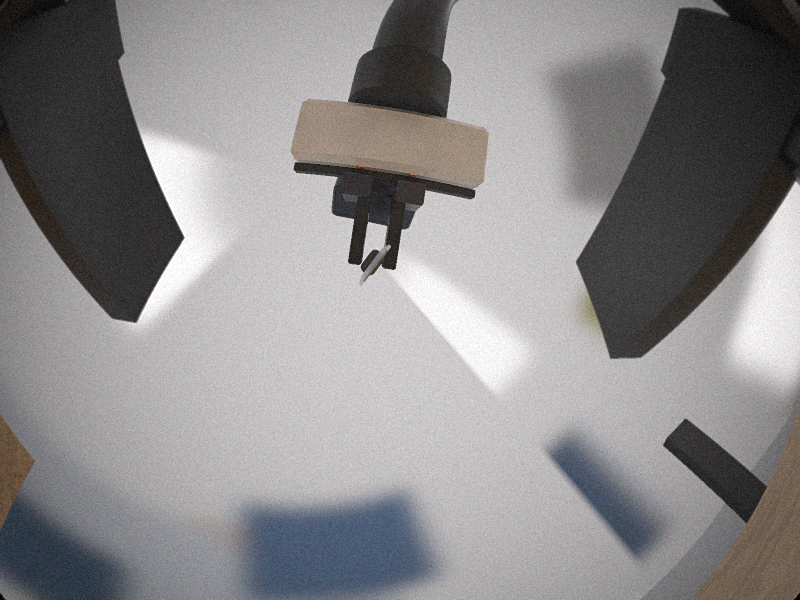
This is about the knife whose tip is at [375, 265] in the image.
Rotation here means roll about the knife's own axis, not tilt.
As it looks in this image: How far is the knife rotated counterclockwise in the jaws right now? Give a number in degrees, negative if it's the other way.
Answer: -29
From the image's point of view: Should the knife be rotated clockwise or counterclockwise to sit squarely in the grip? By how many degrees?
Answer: counterclockwise, 29 deg
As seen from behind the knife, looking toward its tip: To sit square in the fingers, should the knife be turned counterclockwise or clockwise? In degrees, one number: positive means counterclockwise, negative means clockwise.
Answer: -29
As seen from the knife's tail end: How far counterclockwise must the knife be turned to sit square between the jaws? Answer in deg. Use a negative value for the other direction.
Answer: -29
